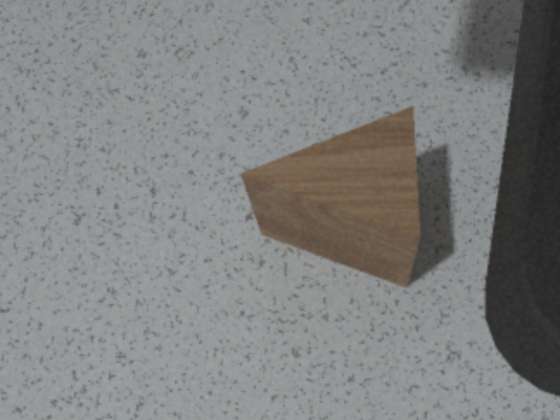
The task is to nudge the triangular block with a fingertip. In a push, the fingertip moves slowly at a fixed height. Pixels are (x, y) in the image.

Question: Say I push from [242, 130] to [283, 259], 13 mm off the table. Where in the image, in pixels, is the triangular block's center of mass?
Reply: [357, 205]

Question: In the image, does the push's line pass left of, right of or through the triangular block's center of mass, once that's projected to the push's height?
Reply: Left of it

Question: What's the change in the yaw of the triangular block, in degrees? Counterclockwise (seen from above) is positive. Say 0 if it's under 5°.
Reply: 53
